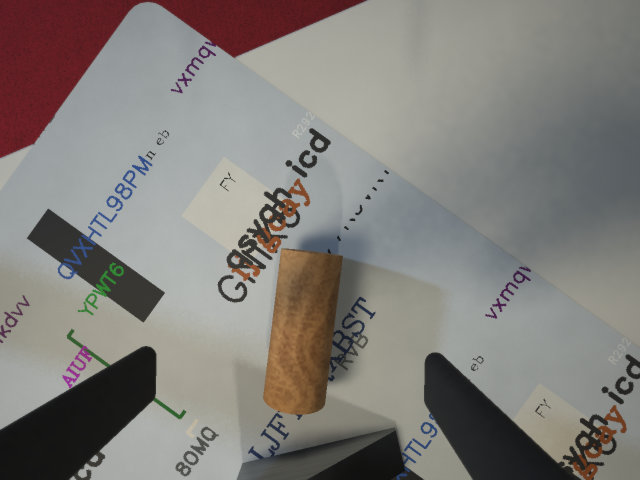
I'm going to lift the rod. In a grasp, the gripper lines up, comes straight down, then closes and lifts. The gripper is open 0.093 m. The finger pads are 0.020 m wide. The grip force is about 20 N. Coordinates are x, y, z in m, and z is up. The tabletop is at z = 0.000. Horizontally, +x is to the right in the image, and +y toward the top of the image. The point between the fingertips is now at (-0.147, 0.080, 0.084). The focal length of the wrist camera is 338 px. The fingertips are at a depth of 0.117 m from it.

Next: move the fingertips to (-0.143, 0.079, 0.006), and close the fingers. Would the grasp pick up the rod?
Yes.
